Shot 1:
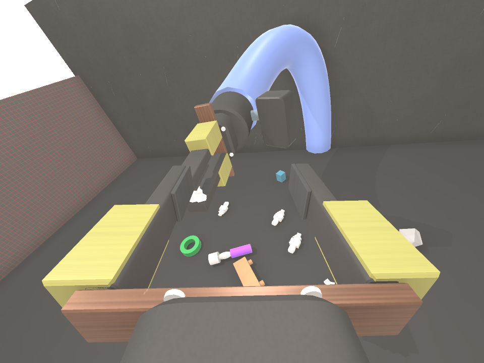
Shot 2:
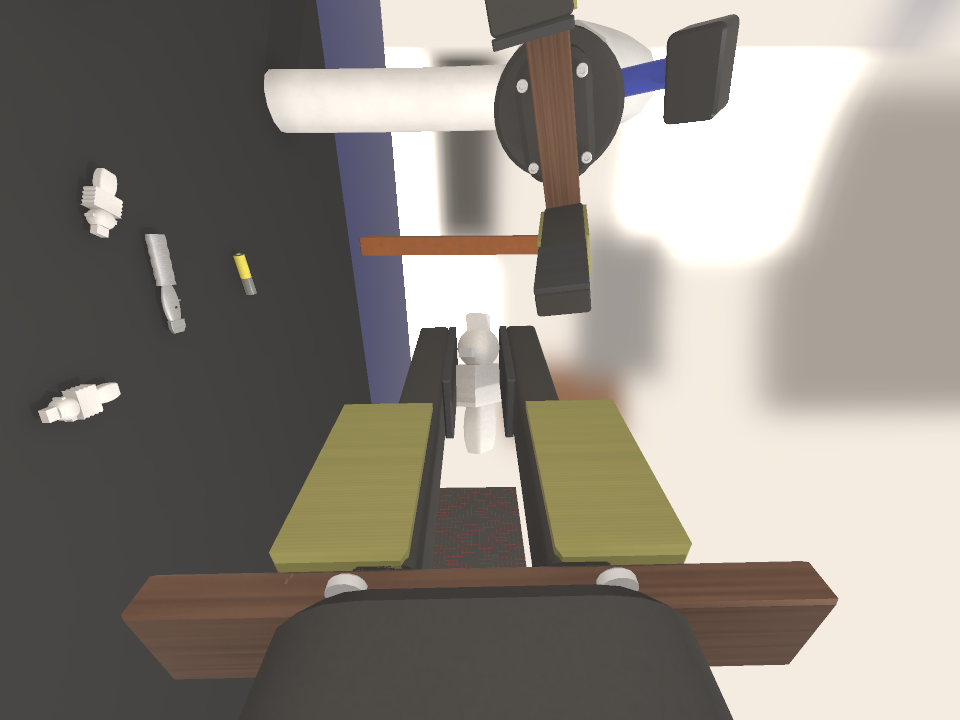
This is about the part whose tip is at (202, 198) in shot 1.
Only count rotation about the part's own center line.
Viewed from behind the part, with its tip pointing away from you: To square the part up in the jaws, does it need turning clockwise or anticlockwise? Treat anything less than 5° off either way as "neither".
clockwise
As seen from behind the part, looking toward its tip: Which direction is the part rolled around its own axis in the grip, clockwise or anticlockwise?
anticlockwise
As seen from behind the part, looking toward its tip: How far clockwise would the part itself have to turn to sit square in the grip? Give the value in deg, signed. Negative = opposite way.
31
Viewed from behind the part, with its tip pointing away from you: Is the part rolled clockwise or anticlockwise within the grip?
anticlockwise
